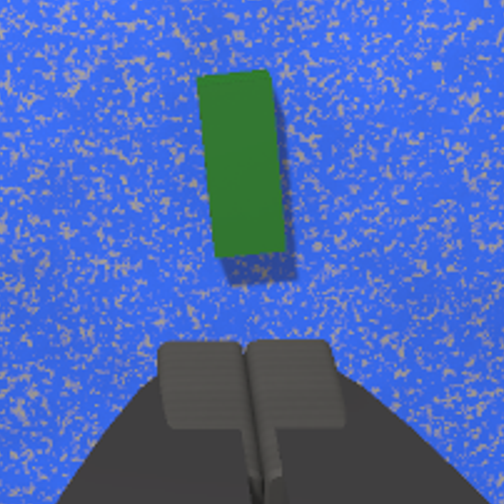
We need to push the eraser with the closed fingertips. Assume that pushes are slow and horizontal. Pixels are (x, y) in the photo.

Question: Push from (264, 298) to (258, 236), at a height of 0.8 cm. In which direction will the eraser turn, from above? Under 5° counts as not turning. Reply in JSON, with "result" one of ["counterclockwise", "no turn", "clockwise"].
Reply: {"result": "no turn"}
